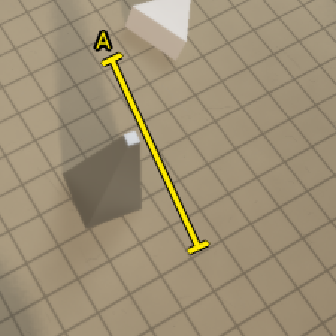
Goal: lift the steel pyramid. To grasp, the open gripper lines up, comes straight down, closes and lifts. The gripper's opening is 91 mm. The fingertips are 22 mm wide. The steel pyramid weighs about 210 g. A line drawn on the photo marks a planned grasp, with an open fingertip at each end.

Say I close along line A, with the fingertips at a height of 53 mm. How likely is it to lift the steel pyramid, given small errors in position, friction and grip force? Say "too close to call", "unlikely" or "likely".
likely
